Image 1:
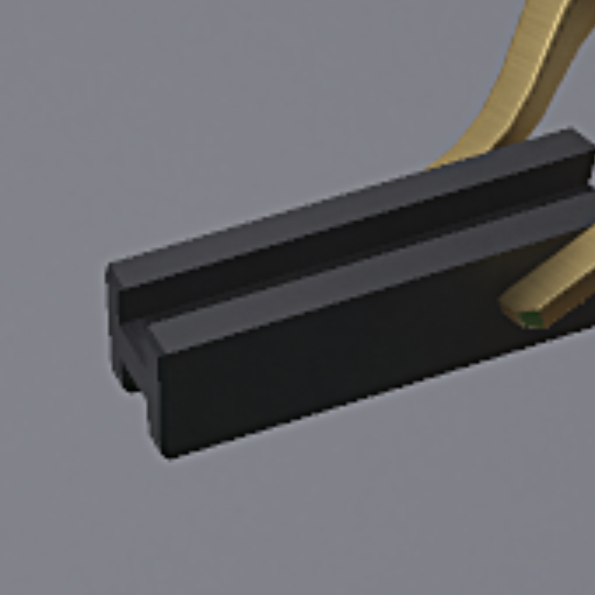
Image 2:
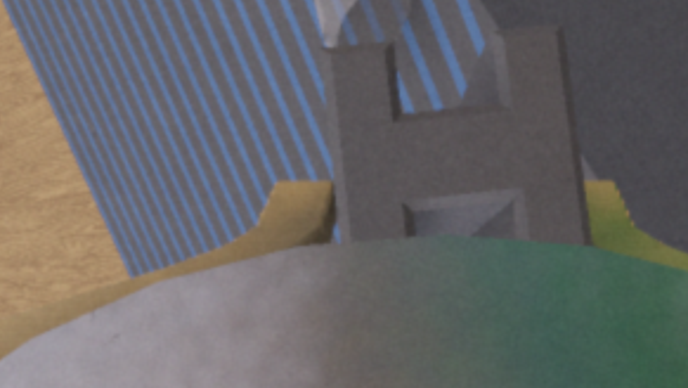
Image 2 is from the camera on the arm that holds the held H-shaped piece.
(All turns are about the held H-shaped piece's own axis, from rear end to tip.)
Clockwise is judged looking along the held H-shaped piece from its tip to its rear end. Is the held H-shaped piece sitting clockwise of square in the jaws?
Yes
